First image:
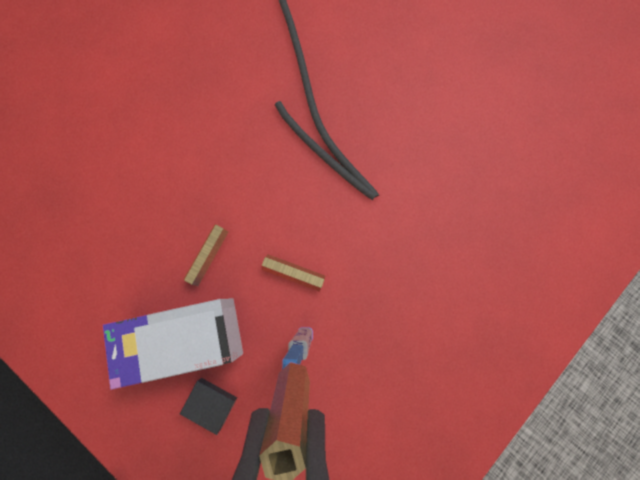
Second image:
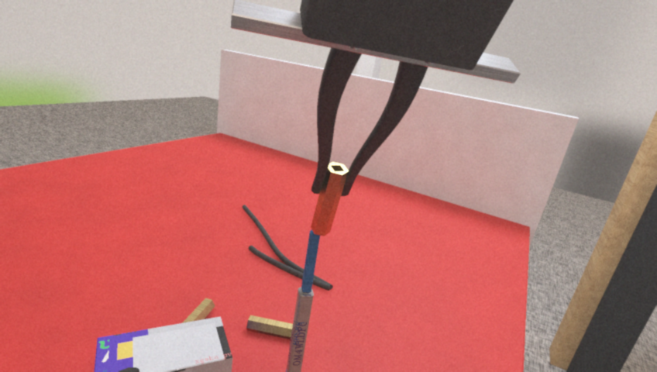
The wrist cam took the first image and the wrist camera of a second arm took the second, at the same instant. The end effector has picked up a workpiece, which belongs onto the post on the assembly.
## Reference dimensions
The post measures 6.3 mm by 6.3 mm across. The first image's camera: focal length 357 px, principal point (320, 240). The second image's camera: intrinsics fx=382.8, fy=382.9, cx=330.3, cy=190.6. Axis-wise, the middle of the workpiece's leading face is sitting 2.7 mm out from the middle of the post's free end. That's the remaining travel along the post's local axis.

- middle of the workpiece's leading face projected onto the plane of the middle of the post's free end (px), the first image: (294, 375)
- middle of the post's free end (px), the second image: (315, 231)
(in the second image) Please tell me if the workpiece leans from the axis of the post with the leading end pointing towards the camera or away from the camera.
away
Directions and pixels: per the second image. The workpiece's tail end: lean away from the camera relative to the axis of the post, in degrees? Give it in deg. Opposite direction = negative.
-14.0
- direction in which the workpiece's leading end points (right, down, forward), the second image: [-0.22, 0.80, 0.56]
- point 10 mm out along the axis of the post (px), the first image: (286, 372)
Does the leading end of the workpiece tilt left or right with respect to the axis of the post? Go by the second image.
left
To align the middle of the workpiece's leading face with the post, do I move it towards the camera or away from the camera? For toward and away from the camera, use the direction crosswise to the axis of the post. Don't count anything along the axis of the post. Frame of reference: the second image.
away
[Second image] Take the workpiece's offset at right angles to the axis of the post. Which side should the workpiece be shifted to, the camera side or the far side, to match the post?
The far side, 2.2 mm.
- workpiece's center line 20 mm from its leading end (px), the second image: (326, 206)
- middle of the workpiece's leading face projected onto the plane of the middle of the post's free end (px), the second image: (319, 233)
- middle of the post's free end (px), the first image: (289, 367)
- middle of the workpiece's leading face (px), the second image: (320, 229)
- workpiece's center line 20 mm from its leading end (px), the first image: (290, 403)
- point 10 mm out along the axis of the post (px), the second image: (317, 217)
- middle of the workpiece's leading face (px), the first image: (294, 376)
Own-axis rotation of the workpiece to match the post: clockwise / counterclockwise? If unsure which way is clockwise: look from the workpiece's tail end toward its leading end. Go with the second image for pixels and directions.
clockwise
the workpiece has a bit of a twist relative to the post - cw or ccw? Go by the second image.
ccw
